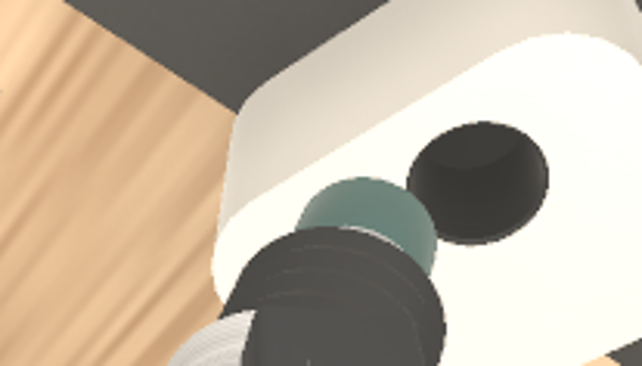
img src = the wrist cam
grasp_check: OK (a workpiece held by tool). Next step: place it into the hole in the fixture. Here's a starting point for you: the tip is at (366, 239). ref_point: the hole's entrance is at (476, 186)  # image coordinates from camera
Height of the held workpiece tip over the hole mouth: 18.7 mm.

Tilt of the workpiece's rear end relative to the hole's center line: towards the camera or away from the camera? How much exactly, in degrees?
towards, 5°
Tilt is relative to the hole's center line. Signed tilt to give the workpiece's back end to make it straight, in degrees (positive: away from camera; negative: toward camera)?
+5°
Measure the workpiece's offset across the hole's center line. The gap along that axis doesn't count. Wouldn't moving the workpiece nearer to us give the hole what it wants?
No
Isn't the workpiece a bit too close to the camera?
Yes
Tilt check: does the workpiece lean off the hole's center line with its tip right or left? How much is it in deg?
right, 10°
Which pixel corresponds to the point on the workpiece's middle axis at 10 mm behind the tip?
(349, 286)
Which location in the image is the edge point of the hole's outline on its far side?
(477, 241)
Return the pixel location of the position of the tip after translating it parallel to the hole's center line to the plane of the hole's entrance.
(367, 152)
